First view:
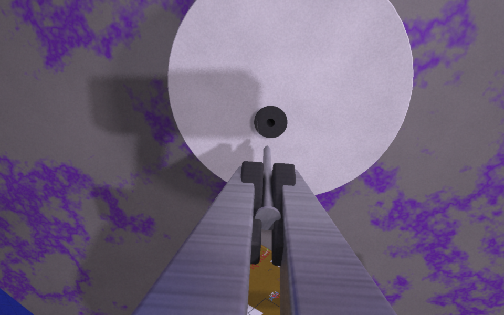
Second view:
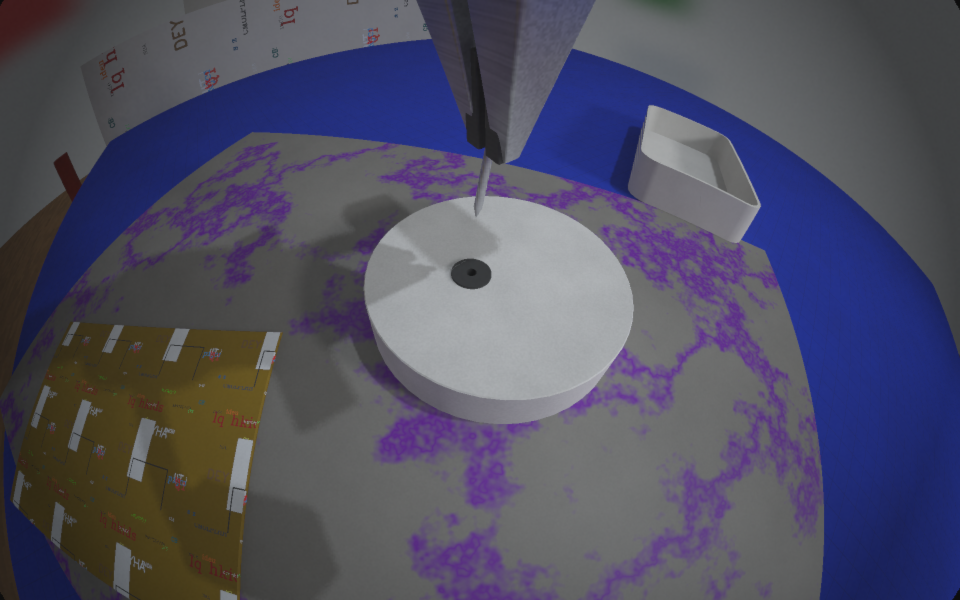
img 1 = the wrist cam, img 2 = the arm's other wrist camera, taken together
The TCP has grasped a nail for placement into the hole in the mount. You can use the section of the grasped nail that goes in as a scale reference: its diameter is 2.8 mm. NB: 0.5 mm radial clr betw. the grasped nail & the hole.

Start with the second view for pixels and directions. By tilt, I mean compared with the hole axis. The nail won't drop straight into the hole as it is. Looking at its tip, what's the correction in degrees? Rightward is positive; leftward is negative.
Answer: +5°
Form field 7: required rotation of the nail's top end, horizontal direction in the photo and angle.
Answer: Left, 5°
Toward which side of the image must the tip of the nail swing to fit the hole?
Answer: Right
